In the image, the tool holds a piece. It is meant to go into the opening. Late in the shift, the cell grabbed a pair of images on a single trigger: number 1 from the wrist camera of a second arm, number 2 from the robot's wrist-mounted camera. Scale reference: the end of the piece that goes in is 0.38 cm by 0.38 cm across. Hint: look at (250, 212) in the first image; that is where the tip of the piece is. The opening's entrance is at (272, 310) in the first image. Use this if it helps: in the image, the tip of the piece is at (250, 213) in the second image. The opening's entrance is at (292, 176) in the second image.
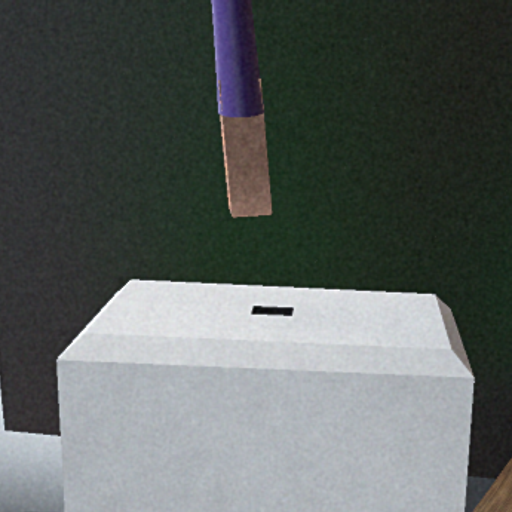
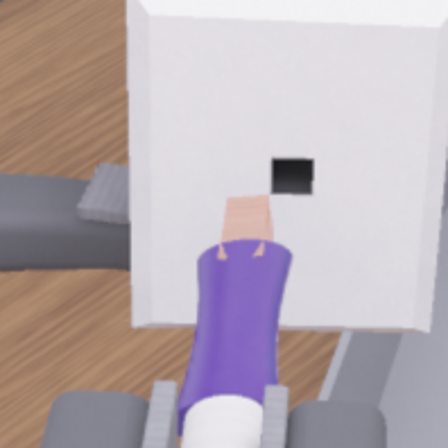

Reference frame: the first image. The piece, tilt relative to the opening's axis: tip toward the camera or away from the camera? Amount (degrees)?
3 degrees away
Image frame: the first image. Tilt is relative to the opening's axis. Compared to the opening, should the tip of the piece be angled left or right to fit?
Left.
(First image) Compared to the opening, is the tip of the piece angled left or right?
Right.
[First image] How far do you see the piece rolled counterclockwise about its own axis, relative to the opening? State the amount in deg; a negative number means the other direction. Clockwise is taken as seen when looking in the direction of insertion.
9
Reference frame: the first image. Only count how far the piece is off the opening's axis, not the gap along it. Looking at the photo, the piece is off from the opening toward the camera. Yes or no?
Yes
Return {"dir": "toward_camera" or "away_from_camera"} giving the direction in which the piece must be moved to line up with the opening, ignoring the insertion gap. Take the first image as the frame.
{"dir": "away_from_camera"}
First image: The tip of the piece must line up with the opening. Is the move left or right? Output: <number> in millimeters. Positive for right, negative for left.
2.2
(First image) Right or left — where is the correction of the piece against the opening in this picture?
Right
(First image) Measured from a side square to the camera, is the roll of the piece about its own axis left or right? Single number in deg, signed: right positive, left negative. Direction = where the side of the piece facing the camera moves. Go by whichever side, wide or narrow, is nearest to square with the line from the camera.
3
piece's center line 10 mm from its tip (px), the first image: (240, 102)
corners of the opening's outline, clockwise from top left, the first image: (253, 305), (294, 307), (292, 316), (250, 314)
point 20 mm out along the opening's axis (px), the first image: (274, 104)
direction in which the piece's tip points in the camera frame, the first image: [0.03, 0.90, 0.43]
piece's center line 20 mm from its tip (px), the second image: (237, 321)
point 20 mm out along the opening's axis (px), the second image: (298, 292)
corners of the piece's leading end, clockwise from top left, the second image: (226, 196), (268, 193), (274, 230), (232, 234)
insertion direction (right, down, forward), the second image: [-0.11, -0.61, 0.79]
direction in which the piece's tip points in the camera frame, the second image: [-0.06, -0.53, 0.85]
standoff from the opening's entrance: 10.3 mm
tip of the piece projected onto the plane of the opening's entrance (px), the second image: (249, 157)
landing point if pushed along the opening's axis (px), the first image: (250, 318)
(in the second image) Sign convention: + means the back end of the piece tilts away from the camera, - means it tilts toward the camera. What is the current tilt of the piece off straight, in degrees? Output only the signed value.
-5
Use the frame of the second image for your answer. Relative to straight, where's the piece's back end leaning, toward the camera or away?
It's leaning toward the camera.
